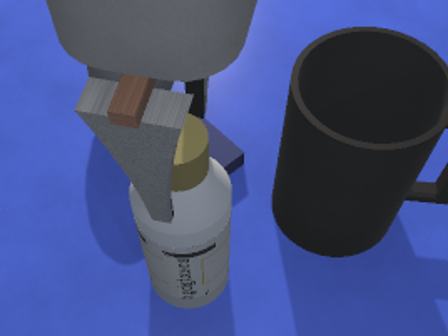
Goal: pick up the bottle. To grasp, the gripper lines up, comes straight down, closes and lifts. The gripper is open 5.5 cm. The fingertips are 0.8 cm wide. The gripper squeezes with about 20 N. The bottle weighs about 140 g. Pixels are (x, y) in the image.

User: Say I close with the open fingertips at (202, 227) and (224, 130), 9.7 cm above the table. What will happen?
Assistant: It slips out as the fingers close.
